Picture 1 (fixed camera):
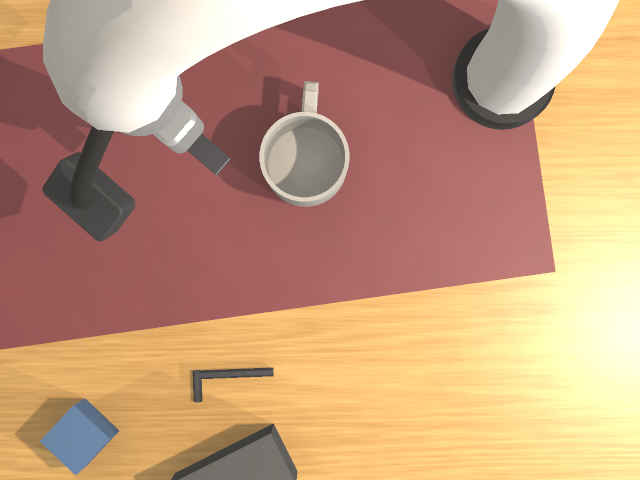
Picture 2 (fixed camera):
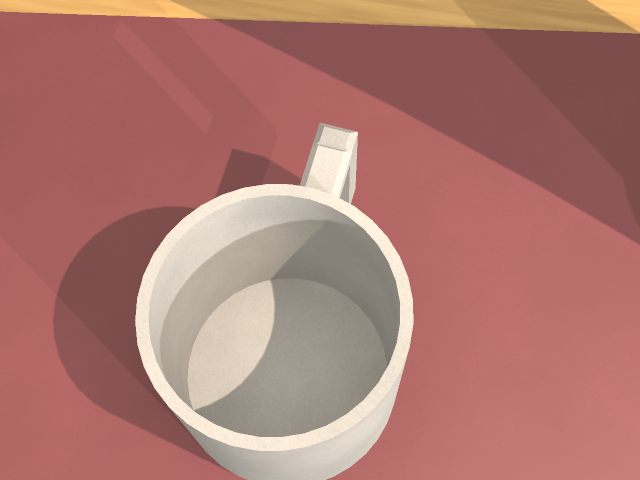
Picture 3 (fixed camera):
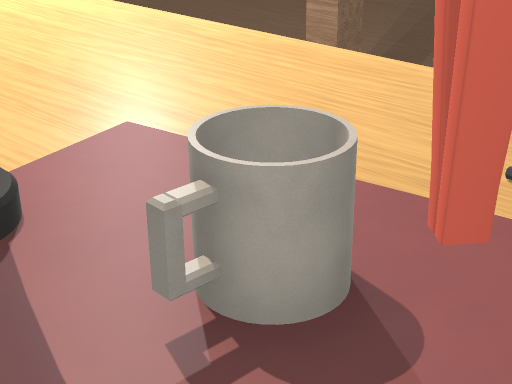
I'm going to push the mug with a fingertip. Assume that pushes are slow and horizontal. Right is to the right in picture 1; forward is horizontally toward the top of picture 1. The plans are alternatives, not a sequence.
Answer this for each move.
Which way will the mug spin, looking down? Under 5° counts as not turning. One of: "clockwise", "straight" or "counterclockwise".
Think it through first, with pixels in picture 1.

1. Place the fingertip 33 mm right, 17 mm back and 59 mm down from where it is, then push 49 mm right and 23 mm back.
Center of mass: [305, 154]
Path: [225, 158] to [280, 184]
Looking along the push, its line passes 31 mm right of the center of mass.
Pushing on the right turns it counterclockwise.
Answer: counterclockwise

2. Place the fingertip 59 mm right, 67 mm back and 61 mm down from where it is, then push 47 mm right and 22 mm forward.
Center of mass: [305, 154]
Path: [254, 214] to [308, 189]
Looking along the push, its line passes 27 mm right of the center of mass.
Pushing on the right turns it counterclockwise.
Answer: counterclockwise
